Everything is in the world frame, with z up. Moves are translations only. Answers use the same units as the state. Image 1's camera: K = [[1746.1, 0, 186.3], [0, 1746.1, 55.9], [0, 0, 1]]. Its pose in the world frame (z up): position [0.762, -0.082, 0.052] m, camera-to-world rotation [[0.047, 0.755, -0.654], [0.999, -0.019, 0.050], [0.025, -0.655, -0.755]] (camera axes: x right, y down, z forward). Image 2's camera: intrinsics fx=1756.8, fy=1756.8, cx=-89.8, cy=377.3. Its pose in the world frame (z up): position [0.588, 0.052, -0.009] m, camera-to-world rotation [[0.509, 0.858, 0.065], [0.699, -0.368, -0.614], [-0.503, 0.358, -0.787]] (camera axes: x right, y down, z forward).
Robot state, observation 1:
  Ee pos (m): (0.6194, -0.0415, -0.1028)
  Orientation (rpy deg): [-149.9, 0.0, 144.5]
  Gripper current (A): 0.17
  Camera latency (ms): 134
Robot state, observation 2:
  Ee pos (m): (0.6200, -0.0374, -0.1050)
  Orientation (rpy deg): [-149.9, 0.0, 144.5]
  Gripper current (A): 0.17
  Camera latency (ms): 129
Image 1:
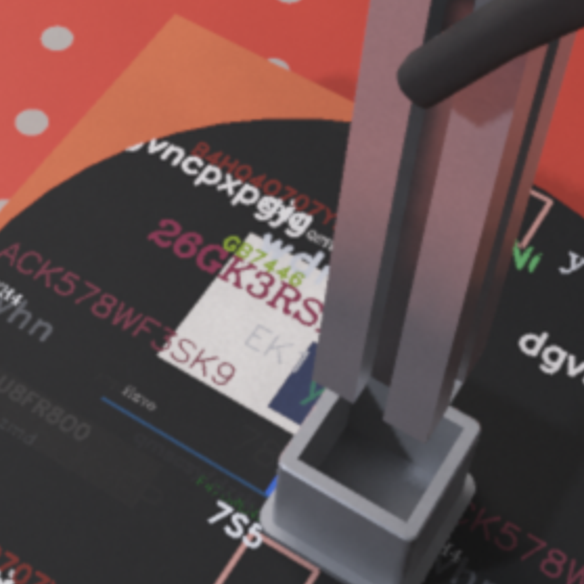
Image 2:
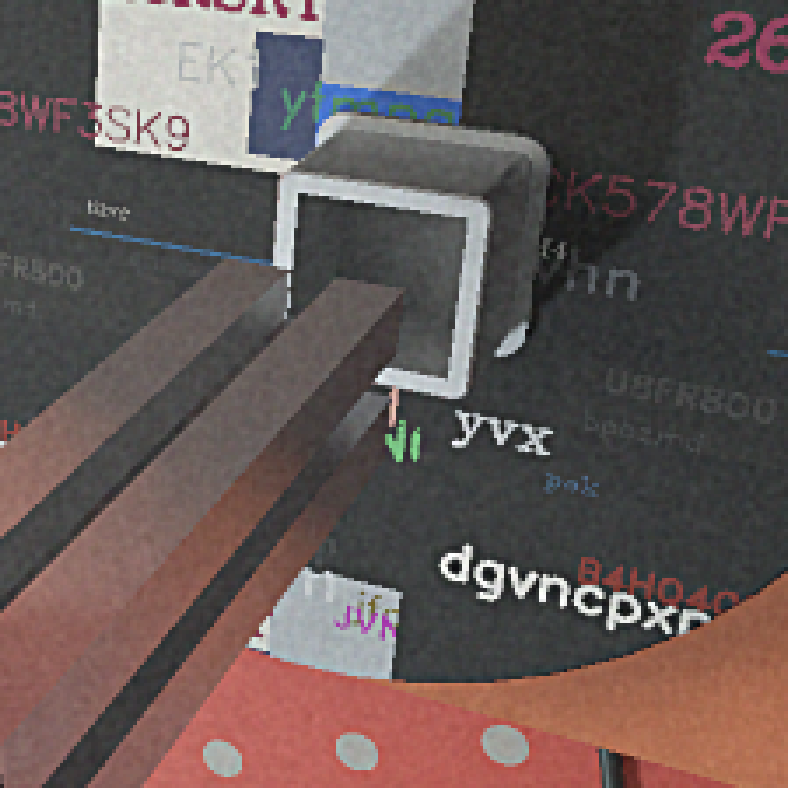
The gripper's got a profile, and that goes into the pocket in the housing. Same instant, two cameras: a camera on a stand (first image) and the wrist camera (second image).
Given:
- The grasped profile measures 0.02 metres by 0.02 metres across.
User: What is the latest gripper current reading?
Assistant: 0.17 A
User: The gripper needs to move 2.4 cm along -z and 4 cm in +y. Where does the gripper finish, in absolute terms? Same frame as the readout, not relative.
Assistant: (0.6200, 0.0026, -0.1290)
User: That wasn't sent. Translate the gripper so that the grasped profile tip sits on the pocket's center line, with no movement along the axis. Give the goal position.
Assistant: (0.6200, -0.0374, -0.1050)
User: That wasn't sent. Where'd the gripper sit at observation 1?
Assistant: (0.6194, -0.0415, -0.1028)
